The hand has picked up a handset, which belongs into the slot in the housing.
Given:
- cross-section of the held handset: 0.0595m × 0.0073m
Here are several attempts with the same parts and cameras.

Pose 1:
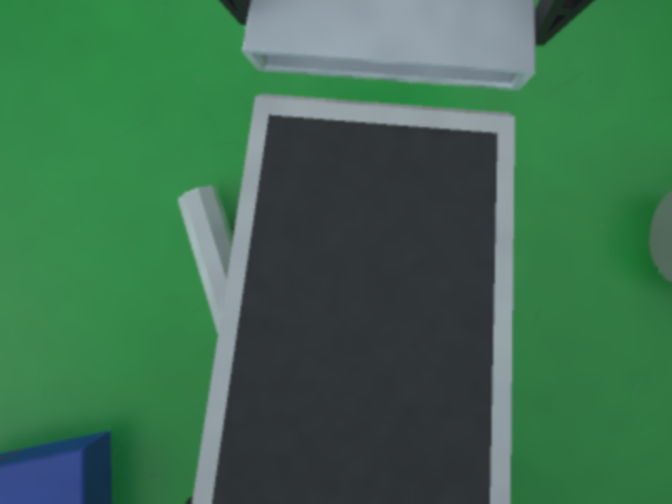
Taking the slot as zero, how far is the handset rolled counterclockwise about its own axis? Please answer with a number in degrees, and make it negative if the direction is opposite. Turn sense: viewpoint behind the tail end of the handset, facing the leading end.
0

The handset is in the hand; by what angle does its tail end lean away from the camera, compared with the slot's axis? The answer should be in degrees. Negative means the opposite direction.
0

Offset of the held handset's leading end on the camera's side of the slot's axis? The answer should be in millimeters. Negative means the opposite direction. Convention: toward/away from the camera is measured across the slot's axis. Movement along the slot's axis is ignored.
0.0

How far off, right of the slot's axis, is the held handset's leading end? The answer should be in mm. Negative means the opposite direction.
0.0

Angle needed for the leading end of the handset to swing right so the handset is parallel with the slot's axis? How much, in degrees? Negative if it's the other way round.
0
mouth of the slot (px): (386, 71)

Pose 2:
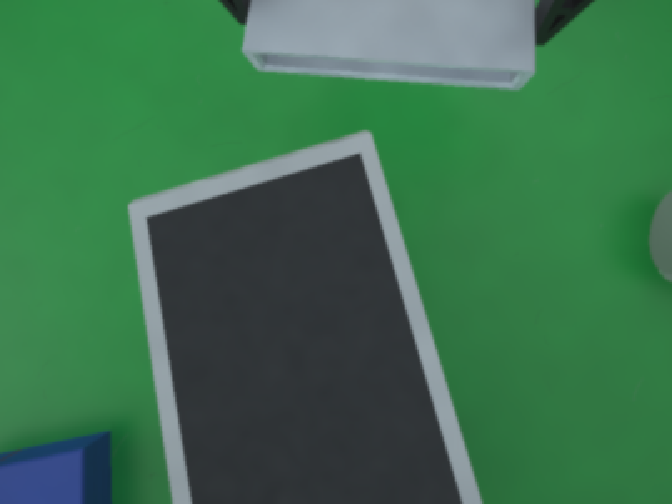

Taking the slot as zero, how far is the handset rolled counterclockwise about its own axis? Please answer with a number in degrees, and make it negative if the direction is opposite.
1

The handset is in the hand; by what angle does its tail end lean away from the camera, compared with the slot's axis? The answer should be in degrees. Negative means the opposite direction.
-4

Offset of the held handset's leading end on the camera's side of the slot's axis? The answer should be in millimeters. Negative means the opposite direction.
-11.5

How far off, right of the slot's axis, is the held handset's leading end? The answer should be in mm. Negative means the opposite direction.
-29.2

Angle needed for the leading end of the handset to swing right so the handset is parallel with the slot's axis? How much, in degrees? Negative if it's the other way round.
21
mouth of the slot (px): (386, 71)

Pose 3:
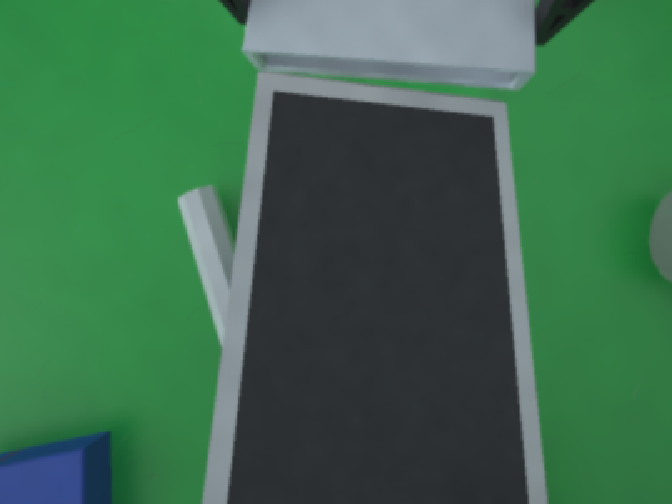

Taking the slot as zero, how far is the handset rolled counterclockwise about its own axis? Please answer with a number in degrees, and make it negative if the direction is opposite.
-15

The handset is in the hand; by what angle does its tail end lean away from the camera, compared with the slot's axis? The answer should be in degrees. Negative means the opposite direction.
-9

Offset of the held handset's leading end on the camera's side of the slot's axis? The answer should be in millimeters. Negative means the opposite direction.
-0.5

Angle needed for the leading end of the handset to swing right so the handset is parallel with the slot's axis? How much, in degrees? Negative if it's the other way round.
4
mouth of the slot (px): (386, 71)

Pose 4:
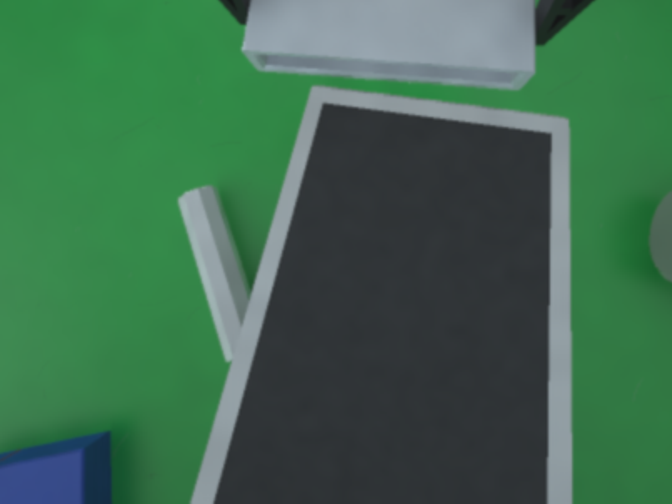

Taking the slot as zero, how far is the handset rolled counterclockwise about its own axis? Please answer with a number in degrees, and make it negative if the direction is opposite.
5

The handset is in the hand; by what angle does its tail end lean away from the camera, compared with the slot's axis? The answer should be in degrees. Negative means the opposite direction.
-14

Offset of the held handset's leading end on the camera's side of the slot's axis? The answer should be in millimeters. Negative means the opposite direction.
-1.9

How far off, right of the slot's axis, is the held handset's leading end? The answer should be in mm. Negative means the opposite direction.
12.2

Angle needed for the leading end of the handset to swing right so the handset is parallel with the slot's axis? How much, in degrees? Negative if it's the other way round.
-5
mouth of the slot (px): (386, 71)

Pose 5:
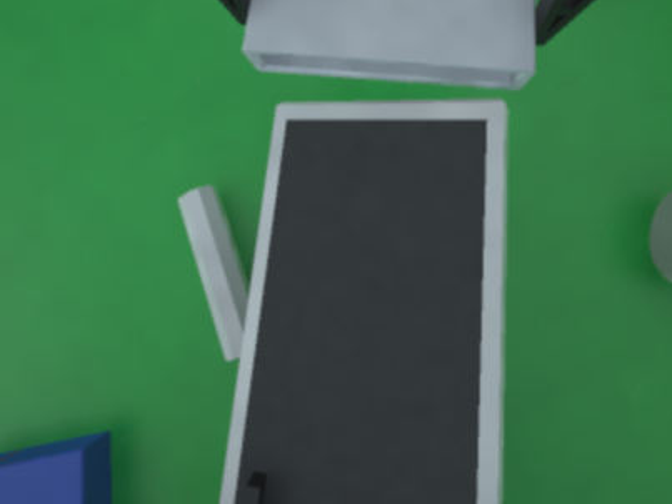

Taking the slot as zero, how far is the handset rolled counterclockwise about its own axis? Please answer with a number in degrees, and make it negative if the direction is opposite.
20

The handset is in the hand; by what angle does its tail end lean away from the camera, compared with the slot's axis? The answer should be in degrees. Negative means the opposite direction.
0

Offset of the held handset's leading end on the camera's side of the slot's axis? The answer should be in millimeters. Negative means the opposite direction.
-7.1

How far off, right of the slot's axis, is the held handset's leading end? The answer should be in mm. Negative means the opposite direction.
0.3

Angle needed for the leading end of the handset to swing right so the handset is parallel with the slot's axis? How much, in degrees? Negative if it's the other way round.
0
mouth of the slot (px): (386, 71)

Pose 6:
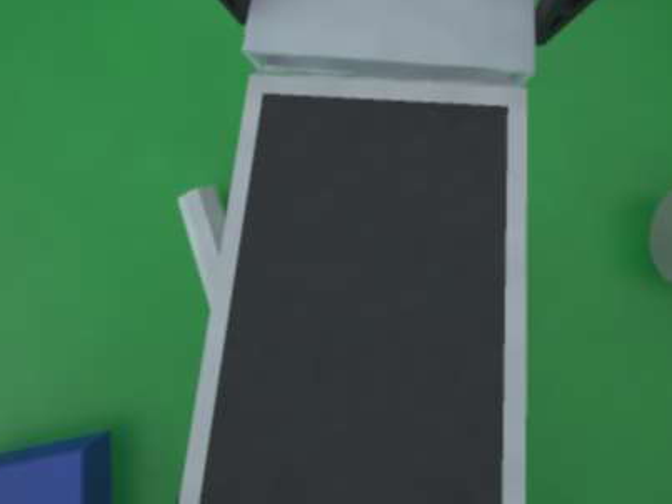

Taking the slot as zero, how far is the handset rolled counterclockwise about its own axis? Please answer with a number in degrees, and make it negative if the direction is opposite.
5

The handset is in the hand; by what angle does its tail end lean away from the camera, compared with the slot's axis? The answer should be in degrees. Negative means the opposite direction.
0

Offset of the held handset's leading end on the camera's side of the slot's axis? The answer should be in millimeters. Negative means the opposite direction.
8.6

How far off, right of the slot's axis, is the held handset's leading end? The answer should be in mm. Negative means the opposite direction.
-0.3

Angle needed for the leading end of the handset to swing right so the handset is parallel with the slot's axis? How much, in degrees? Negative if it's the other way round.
0
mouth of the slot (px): (386, 71)

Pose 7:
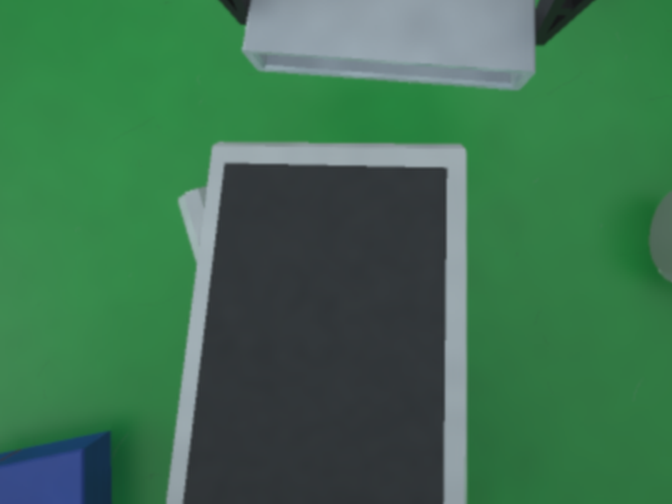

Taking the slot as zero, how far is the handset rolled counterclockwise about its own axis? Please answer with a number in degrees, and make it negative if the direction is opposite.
12

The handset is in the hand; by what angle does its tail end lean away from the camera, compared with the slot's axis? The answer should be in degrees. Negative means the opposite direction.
1

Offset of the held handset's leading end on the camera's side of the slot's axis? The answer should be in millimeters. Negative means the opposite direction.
-0.6

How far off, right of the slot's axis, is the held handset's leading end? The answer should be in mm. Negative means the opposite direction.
-10.3

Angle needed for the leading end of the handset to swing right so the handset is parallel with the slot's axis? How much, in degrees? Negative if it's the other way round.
2
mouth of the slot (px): (386, 71)

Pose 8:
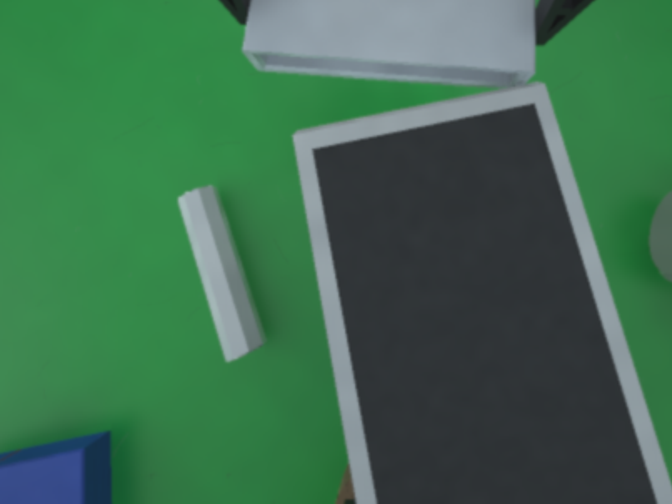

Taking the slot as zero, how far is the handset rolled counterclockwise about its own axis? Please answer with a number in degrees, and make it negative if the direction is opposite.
-3

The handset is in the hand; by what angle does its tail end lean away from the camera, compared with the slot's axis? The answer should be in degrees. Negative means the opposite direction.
1

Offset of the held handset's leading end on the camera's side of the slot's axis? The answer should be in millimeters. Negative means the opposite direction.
-0.6

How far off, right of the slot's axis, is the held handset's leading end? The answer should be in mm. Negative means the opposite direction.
8.2

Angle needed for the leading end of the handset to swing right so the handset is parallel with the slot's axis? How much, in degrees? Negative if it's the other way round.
17
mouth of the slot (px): (386, 71)
